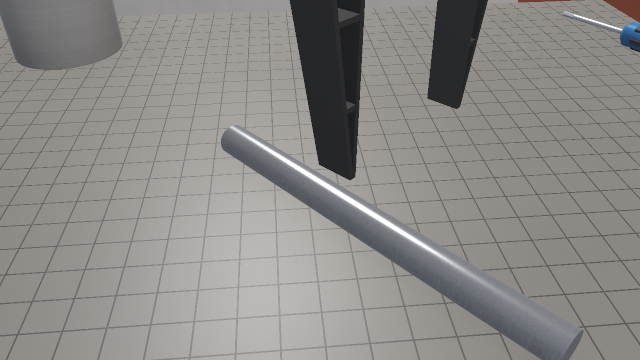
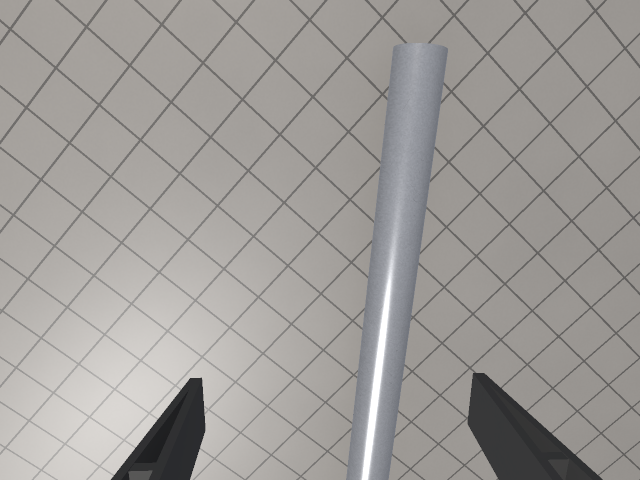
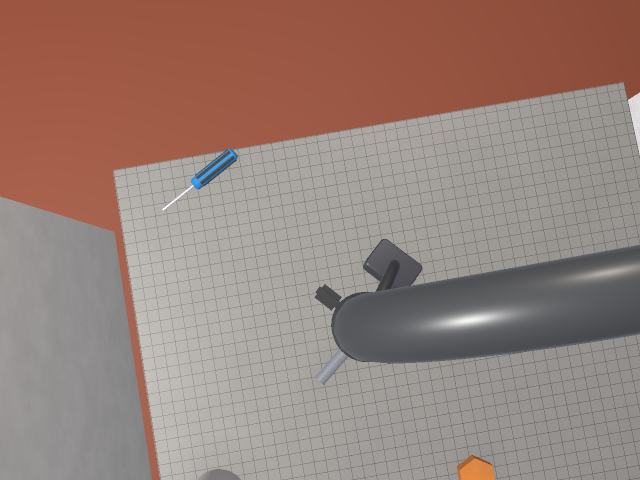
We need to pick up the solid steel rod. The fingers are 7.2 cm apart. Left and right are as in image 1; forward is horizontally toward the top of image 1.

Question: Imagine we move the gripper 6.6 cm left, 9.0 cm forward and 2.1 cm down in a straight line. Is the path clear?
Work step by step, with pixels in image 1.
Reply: Path of the gripper's tip: (395, 133) to (261, 86)
Height above the table: 4.4 cm to 2.2 cm
Nothing is in the way.
Answer: Yes.
